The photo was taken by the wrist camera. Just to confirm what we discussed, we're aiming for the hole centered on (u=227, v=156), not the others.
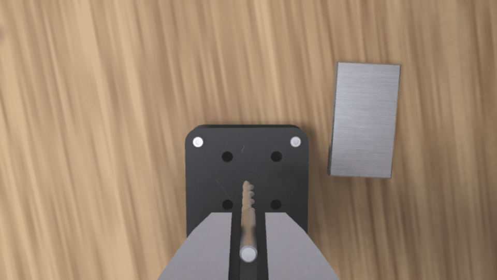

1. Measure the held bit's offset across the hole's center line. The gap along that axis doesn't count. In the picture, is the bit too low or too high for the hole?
It's too low in the picture.
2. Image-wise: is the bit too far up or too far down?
Too far down
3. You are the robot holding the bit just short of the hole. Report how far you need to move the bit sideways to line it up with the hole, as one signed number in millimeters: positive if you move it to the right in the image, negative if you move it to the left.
-8.6 mm
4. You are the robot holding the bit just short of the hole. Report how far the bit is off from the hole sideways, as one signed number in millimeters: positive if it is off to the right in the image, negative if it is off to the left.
+8.6 mm
